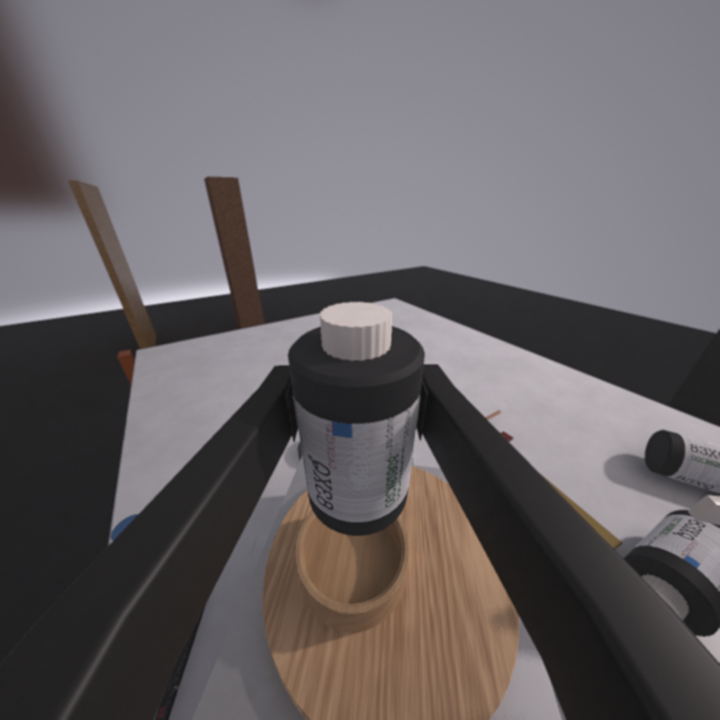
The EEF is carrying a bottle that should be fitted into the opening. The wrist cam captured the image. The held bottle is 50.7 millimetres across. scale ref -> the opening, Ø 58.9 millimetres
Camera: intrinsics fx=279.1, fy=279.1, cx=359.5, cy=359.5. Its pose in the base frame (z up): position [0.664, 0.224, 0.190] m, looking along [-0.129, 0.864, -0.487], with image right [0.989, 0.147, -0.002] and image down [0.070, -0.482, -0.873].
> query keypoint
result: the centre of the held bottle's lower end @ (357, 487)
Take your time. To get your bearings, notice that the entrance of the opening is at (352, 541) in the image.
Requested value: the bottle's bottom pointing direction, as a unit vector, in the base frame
[0.00, 0.00, -1.00]
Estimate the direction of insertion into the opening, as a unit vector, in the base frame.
[0.00, 0.00, -1.00]
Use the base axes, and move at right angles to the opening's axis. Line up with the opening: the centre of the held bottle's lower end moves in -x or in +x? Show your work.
Move right ≈ -3.5 mm, along [0.98, 0.18, 0.00]
Move away from the camera ≈ -0.4 mm, along [-0.18, 0.98, 0.00]
x: -3.5 × 0.98 + -0.4 × -0.18 = -3.4 mm
Answer: -x
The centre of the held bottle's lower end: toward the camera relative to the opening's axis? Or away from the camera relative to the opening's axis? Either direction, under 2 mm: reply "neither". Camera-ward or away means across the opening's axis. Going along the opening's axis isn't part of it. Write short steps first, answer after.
Bottom at (357, 487), opening at (352, 541)
Gap along the axis ≈ 49.1 mm
Pushed straight in, it lands at (358, 540)
Its miss has a component of 0.6 px away from the camera
Scale that way ≈ 1.75 px/mm
Offset = 0.6 / 1.75 = 0.3 mm
Answer: neither
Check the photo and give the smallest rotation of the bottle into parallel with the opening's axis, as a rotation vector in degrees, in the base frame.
[0, 0, 0]
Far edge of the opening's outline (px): (352, 496)
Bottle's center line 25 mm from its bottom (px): (357, 453)
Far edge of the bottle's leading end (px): (356, 452)
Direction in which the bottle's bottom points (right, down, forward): [0.00, 0.87, 0.49]
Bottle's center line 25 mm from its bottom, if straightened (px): (357, 453)
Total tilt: 0°
